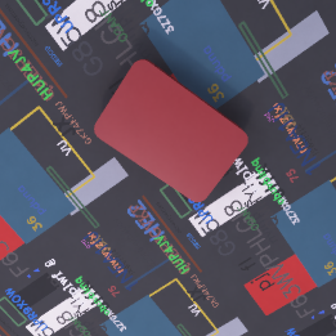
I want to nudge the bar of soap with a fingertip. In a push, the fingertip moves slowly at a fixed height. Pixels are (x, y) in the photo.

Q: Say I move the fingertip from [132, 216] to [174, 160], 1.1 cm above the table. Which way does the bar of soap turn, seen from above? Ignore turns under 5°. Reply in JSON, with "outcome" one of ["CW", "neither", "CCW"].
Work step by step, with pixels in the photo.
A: In the photo, it goes mostly up.
The center of mass is at [171, 131].
The push's line passes right of the center of mass.
Pushing up, right of the center of mass, turns it counterclockwise.
Answer: {"outcome": "CCW"}
